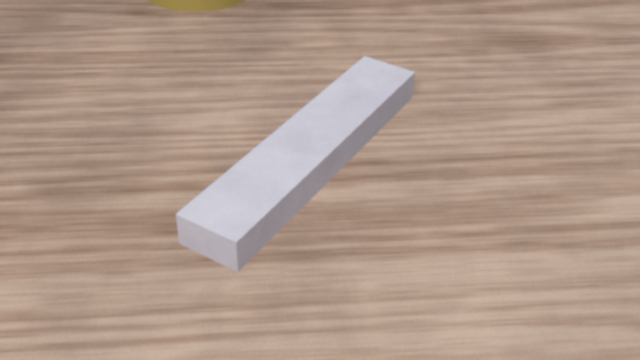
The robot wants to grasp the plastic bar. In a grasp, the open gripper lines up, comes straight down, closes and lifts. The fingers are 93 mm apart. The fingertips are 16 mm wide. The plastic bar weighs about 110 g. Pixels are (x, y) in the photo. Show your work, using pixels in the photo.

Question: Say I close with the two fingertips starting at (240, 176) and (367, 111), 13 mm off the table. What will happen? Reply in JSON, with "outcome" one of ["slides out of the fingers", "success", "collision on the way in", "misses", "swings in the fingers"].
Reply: Way in: a finger hits the plastic bar at (360, 98).
Answer: {"outcome": "collision on the way in"}
